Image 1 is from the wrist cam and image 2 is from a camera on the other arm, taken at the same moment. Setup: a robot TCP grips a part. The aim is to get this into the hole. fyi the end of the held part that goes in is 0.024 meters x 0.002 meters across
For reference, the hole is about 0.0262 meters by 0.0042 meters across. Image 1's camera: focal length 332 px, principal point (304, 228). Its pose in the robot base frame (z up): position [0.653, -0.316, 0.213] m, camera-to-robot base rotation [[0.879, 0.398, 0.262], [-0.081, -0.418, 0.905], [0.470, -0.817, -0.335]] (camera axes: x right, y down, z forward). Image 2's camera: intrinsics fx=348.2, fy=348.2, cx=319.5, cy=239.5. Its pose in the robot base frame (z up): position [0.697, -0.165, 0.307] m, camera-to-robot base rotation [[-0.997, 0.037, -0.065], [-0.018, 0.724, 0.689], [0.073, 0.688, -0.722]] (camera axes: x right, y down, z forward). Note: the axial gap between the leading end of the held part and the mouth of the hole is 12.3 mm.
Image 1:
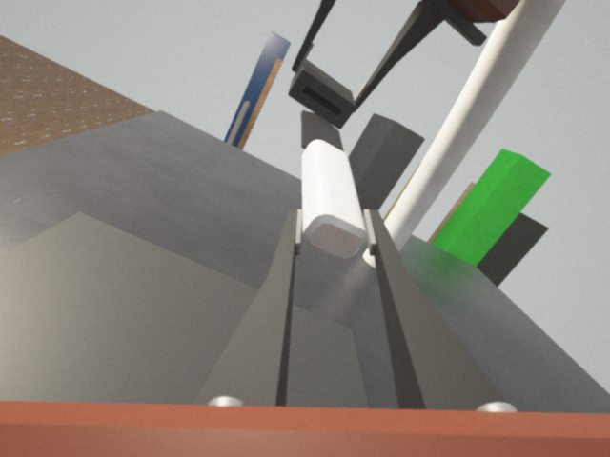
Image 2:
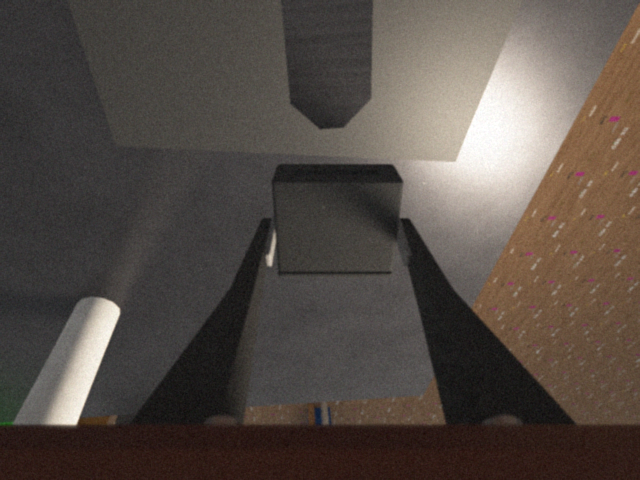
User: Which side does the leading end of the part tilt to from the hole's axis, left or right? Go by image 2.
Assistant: Right
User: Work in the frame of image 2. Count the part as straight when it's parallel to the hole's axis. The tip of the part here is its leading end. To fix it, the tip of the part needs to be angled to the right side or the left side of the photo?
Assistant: It needs to be angled to the left side.
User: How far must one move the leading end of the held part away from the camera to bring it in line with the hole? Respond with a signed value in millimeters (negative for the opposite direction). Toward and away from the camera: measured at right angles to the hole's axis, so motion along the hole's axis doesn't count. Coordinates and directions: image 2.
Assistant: -5.3
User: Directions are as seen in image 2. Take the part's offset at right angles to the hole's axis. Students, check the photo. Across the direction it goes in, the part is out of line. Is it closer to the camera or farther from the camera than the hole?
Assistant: Farther
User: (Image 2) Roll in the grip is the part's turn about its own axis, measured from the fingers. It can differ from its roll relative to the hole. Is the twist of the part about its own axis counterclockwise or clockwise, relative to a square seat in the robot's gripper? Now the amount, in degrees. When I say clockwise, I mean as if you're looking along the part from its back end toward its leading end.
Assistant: 31.6° clockwise
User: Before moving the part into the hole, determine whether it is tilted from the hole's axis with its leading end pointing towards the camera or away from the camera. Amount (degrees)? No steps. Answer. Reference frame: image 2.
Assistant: 0.0°
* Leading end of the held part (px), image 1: (319, 117)
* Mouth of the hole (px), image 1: (322, 101)
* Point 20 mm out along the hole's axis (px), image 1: (322, 111)
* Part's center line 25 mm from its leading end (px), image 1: (321, 134)
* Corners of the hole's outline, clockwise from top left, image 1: (306, 85), (342, 110), (338, 116), (302, 91)
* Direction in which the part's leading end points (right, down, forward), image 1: [-0.01, -0.62, 0.78]
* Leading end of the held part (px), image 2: (331, 128)
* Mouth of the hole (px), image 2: (336, 172)
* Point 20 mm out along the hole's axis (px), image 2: (338, 104)
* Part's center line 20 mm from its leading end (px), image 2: (328, 55)
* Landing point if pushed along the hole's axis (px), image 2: (330, 166)
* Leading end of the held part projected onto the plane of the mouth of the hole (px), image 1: (319, 110)
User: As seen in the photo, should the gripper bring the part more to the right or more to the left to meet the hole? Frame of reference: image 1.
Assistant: It should bring it more to the right.
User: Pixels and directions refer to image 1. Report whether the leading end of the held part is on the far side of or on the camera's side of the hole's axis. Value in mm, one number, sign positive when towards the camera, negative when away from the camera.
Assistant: -5.3
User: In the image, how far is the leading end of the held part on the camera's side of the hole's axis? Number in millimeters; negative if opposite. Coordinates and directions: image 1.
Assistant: -5.3
